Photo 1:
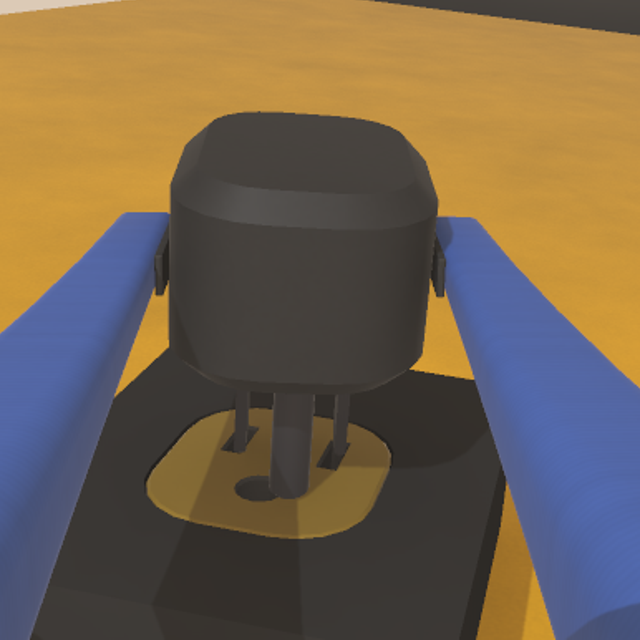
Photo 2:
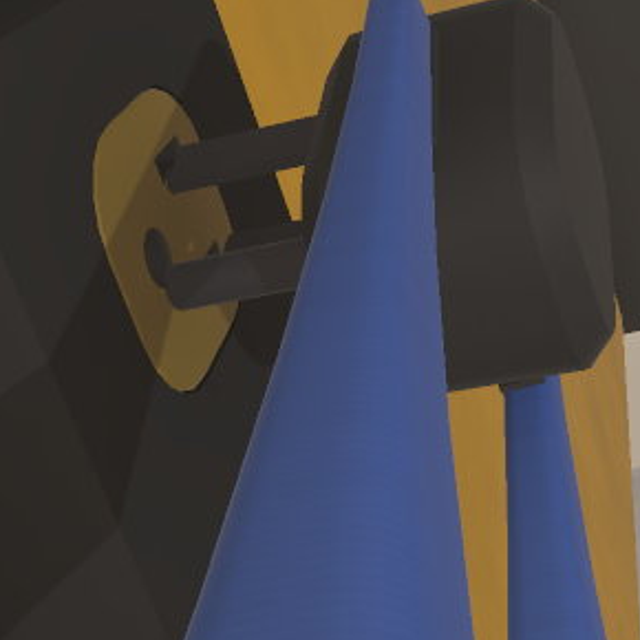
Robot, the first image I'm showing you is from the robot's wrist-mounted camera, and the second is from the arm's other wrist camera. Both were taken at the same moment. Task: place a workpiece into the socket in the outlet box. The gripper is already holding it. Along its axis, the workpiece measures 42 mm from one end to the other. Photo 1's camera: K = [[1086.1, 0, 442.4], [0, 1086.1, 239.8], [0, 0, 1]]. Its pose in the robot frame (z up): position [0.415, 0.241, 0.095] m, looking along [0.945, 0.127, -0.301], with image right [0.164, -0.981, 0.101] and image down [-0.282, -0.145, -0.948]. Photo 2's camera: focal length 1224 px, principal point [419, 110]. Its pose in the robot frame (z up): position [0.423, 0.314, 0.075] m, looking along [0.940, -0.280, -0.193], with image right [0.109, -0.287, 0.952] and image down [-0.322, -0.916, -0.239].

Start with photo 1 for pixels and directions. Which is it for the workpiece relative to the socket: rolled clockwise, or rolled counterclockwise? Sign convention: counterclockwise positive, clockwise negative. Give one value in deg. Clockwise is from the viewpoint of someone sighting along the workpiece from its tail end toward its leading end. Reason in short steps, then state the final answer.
Across its leading end, its midline runs from [232, 462] to [345, 465]
Matched to the socket, that would run from [235, 453] to [343, 473]
So it's rolled about 16° counterclockwise
Final answer: 16
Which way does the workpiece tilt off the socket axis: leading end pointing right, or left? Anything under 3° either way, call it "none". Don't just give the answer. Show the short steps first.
Leading end at [289, 463]
30 mm back along its center line: [302, 243]
If it were straight, that would be at [304, 238]
The difference has a component of 1.5 px left
At about 8.58 px/mm, that's 1.5 / 8.58 = 0.2 mm
Its tail end leans asin(0.2 / 30) = 0° that way
Final answer: none
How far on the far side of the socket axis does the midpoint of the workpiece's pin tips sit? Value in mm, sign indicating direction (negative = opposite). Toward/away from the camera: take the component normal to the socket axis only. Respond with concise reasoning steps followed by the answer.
Photo 1: leading end at [289, 463], socket at [274, 465]
Photo 2: leading end at [187, 248], socket at [176, 232]
Let g be the gap along the axis, d the offset away from photo 1's camera, and s the offset to the right in photo 1
s ≈ 1.9 mm
In photo 1 it looks 0.3 mm out along the axis: 0.87 g + 0.5 d = 0.3
In photo 2 it looks 1.8 mm across the axis (down is positive): -0.58 d + 0.82 s = 1.8
Solving: g = 0.6 mm, d = -0.4 mm
Final answer: -0.4
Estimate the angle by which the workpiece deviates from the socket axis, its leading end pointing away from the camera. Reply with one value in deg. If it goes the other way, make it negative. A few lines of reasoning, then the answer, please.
If it were straight, the workpiece would be seen about 60° from end-on
It's seen about 57° from end-on
Its tail end leans 60 - 57 = 3° towards the camera, so its leading end points away from the camera
Final answer: 3
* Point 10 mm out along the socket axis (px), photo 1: [278, 393]
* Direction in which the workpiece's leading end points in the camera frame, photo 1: [-0.10, 0.93, 0.35]
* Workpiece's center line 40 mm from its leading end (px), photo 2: [567, 170]
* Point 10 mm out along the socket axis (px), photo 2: [266, 211]
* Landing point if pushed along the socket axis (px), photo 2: [182, 249]
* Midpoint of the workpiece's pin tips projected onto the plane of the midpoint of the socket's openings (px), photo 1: [289, 467]
